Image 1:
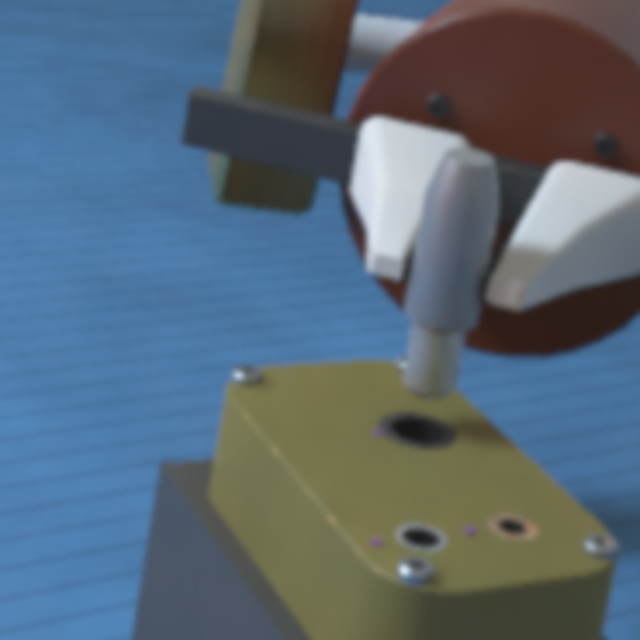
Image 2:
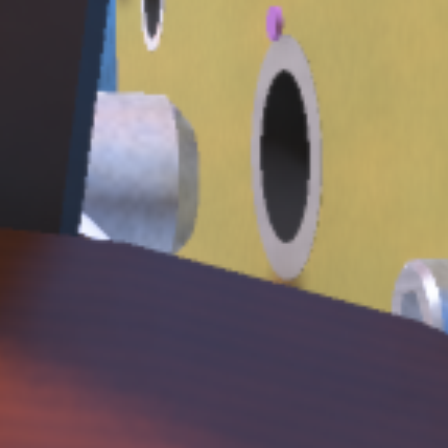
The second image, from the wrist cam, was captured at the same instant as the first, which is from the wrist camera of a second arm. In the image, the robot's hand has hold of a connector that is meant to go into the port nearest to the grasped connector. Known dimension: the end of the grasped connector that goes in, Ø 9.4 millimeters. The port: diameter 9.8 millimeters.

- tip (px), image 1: [427, 390]
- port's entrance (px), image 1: [417, 430]
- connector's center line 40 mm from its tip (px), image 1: [467, 171]
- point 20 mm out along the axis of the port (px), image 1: [438, 320]
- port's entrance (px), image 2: [284, 155]
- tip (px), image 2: [186, 181]
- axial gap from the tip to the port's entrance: 6.3 mm
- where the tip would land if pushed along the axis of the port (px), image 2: [297, 183]
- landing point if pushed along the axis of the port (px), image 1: [421, 424]
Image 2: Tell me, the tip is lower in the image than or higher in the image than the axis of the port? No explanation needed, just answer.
lower
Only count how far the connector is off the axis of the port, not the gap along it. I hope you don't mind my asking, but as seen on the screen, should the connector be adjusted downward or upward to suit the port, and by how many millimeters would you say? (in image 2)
Upward, 1.5 mm
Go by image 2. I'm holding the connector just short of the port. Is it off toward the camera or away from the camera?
It's off toward the camera.
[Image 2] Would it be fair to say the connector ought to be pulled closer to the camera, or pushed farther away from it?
pushed
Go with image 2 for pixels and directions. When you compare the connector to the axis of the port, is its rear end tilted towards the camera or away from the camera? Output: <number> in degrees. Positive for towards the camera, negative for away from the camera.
-1
